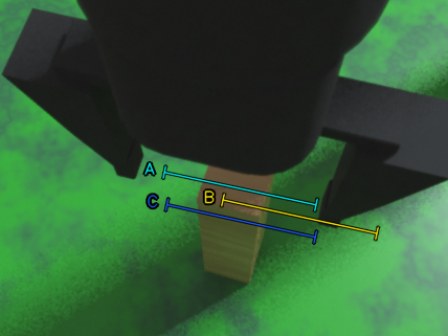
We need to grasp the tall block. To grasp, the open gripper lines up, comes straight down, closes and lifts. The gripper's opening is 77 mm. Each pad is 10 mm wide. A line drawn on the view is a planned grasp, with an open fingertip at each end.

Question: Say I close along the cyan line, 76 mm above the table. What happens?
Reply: It's held firmly, and lifts cleanly.
